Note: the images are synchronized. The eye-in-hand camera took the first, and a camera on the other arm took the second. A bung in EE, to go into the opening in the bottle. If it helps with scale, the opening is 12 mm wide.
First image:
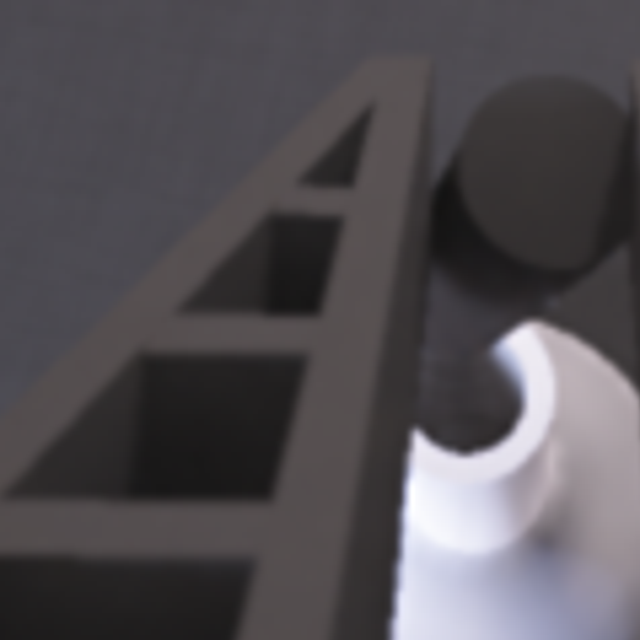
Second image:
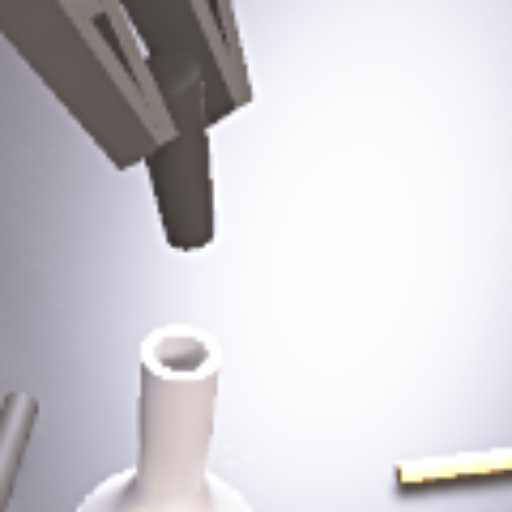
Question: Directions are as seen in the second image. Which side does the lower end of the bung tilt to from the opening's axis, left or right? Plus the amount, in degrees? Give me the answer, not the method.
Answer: right, 11°
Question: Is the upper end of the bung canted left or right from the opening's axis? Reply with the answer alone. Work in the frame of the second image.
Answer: left
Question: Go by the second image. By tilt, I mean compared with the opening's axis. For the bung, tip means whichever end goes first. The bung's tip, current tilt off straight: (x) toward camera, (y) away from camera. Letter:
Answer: y
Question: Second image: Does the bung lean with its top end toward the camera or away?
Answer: toward
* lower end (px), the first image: (455, 296)
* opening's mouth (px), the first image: (466, 390)
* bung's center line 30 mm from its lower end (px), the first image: (533, 196)
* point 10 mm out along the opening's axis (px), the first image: (463, 363)
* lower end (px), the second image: (190, 232)
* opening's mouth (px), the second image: (181, 352)
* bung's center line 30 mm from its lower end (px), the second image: (168, 104)
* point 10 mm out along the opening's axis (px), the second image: (184, 316)
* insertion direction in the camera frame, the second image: [-0.01, 0.67, 0.74]
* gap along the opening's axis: 31.2 mm
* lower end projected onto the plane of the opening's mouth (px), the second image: (181, 352)
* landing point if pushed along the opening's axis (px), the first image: (466, 391)
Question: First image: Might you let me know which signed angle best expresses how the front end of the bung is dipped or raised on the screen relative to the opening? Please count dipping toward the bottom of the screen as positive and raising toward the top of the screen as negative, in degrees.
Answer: -3°
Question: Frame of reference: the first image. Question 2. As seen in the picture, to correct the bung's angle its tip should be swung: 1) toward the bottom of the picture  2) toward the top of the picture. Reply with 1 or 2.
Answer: 1
